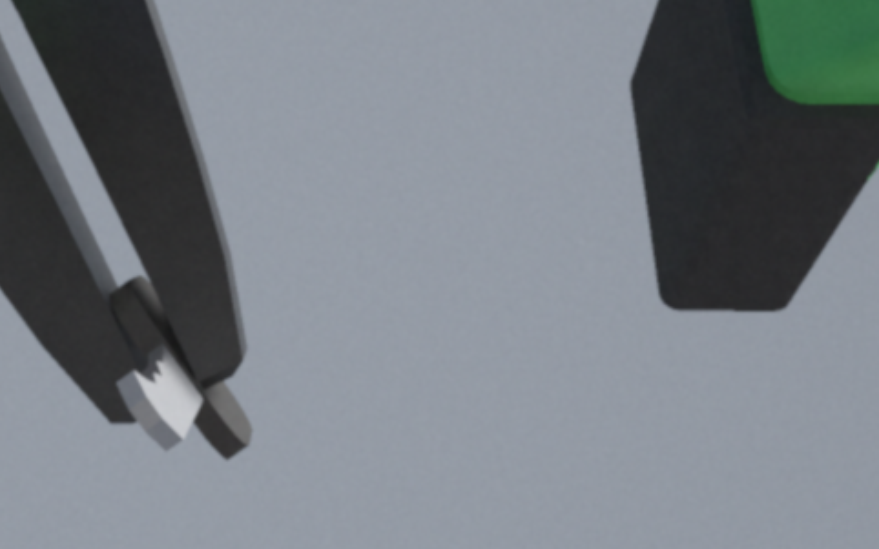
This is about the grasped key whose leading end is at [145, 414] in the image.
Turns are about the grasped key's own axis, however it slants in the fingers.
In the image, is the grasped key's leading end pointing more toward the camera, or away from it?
toward
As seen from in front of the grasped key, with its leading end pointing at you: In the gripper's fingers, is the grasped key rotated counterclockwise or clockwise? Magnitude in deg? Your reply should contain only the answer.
counterclockwise, 10.2 degrees
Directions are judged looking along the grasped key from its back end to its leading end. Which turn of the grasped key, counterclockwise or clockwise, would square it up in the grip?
counterclockwise
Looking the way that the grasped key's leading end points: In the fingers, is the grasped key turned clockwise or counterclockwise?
clockwise
